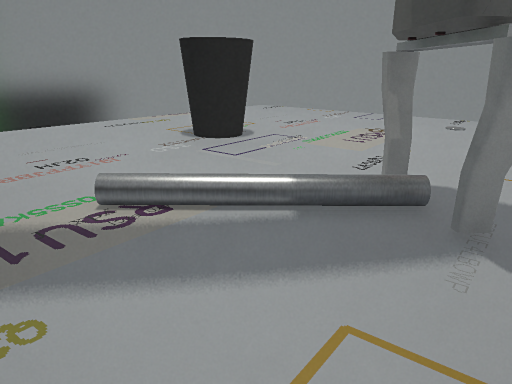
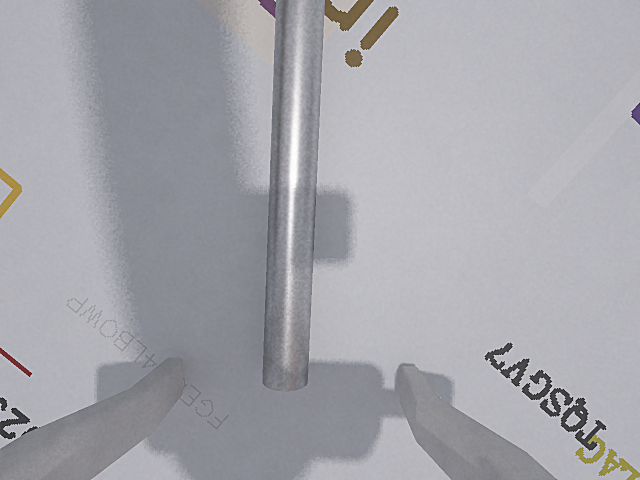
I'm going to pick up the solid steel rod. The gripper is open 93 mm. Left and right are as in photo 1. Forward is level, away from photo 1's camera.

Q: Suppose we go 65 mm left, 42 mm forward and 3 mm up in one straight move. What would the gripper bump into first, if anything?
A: The solid steel rod
